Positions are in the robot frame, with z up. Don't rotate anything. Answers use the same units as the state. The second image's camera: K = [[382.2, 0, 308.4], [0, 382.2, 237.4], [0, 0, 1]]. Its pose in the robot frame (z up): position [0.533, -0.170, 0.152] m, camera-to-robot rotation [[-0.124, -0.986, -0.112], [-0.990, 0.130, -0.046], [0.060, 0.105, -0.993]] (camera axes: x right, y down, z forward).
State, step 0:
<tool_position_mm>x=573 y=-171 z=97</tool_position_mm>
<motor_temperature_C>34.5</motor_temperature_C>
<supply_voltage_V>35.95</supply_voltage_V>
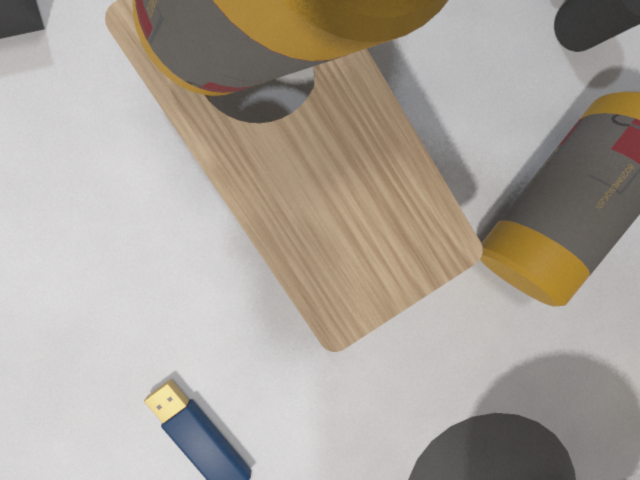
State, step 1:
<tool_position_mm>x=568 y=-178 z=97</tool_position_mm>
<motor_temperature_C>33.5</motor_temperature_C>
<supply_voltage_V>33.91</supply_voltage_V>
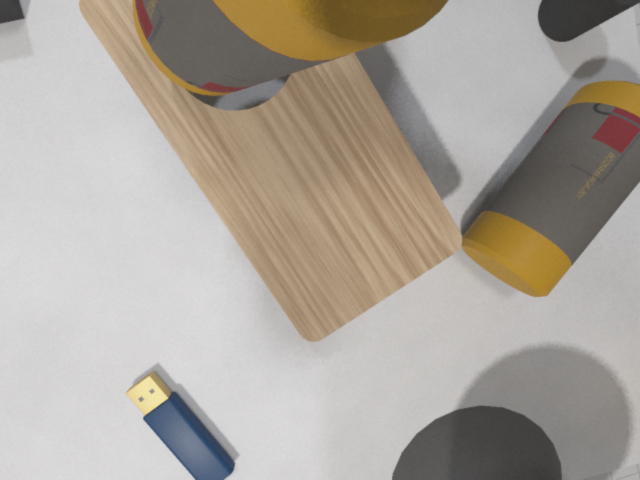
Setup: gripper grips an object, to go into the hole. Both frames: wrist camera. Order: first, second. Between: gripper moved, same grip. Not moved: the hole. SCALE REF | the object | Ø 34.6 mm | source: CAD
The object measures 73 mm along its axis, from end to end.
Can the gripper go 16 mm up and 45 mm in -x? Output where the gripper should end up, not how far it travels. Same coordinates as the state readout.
x=523 y=-178 z=113
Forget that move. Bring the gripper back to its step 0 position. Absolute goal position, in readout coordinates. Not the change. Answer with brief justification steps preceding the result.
Now at x=568 y=-178 z=97
Move by x=5 y=7 z=0
x: 568 + 5 = 573
y: -178 + 7 = -171
z: 97 + 0 = 97
Answer: x=573 y=-171 z=97
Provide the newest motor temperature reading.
33.5 C
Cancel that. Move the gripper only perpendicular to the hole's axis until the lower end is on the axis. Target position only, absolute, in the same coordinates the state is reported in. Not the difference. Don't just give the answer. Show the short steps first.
Now at x=568 y=-178 z=97
Move by x=-1 y=-5 z=0
x: 568 - 1 = 567
y: -178 - 5 = -183
z: 97 + 0 = 97
Answer: x=567 y=-183 z=97
